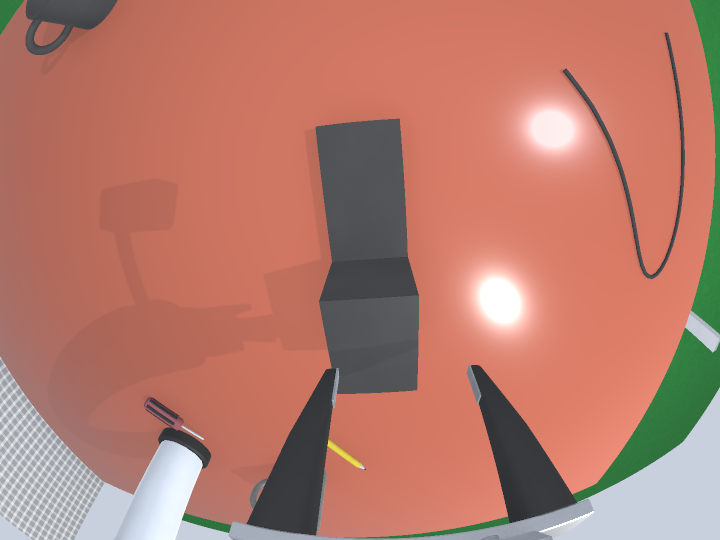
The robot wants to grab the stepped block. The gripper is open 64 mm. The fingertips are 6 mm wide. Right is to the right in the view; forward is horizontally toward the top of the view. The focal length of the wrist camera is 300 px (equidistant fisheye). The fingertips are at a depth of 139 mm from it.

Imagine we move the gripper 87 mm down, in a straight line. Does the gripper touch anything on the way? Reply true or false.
true

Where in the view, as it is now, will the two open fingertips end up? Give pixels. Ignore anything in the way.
(350, 290) and (437, 289)

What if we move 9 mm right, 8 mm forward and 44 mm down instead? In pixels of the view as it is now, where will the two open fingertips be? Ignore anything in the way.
(360, 312) and (465, 310)

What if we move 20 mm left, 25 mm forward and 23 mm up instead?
(279, 361) and (444, 361)
